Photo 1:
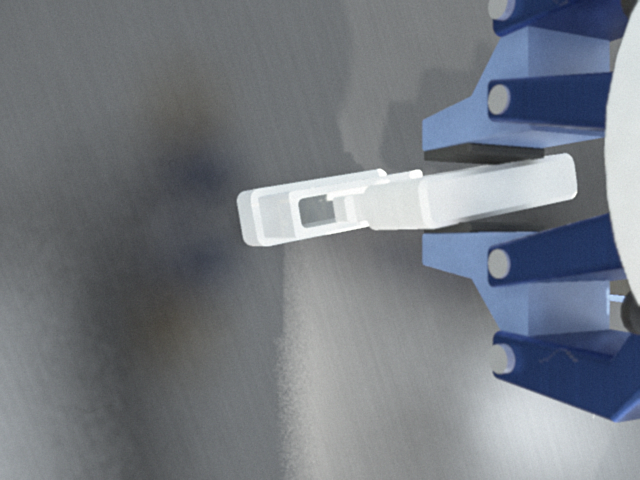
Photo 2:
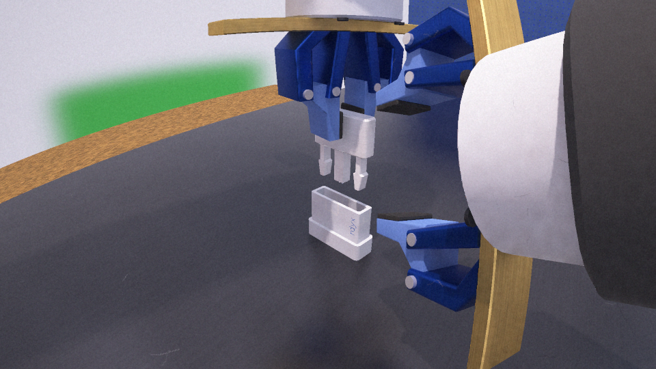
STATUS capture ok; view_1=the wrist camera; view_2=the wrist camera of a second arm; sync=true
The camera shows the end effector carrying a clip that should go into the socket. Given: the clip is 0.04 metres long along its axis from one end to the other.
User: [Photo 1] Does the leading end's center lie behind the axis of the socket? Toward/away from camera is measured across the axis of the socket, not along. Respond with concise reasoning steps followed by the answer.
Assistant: Photo 1: leading end at [389, 199], socket at [361, 202]
Photo 2: leading end at [341, 180], socket at [340, 199]
Let g be the gap along the axis, d the offset away from photo 1's camera, and s the offset downward in photo 1
s ≈ -0.1 mm
In photo 1 it looks 6.7 mm out along the axis: 0.5 g + 0.87 d = 6.7
In photo 2 it looks 10.4 mm out along the axis: 0.88 g - 0.35 d - 0.33 s = 10.4
Solving: g = 12.1 mm, d = 0.8 mm
Answer: yes
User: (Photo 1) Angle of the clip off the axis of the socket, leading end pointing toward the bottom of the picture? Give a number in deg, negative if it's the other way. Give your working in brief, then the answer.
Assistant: Leading end at [389, 199]
30 mm back along its center line: [471, 191]
If it were straight, that would be at [471, 192]
The difference has a component of 0.1 px toward the top of the picture
At about 5.1 px/mm, that's 0.1 / 5.1 = 0.0 mm
Its tail end leans asin(0.0 / 30) = 0° that way
Answer: 0
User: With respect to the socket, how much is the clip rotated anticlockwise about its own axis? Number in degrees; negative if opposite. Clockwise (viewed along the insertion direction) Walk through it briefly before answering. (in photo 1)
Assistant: Across its leading end, its midline runs from [387, 187] to [391, 212]
Matched to the socket, that would run from [387, 187] to [391, 212]
So it's rolled about 0°
Answer: 0
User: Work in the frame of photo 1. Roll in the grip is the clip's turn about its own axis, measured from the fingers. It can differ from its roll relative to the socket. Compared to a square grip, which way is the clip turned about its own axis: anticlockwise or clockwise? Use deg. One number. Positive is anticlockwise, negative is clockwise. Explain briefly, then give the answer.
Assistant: Across its leading end, its midline runs from [387, 187] to [391, 212]
Square in the fingers, that would run from [389, 187] to [389, 212]
So it's rolled about 10° anticlockwise
Answer: 10
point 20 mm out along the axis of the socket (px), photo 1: [405, 198]
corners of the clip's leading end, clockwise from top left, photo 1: [332, 196], [439, 178], [442, 202], [336, 223]
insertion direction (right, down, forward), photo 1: [-0.45, 0.00, 0.89]
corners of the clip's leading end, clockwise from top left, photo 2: [319, 174], [326, 171], [365, 187], [358, 190]
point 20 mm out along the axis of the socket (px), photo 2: [341, 167]
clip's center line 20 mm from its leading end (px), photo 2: [342, 147]
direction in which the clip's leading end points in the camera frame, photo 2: [-0.01, 0.90, 0.44]
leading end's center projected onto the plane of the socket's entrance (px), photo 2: [341, 199]
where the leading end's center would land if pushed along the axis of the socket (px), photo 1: [363, 202]
